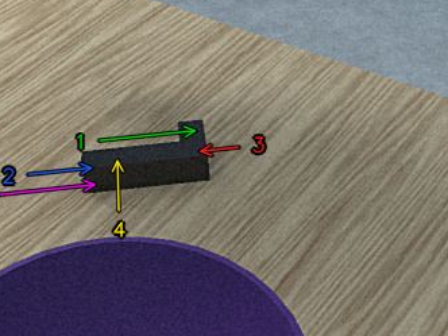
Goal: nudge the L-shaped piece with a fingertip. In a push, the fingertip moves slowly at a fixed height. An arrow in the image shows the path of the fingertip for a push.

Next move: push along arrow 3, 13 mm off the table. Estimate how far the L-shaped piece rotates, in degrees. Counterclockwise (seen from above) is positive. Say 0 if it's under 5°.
0

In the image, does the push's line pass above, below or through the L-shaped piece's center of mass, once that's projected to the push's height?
Through it

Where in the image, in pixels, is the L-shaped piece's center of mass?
[155, 161]

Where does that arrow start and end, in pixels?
From [239, 147] to [200, 151]
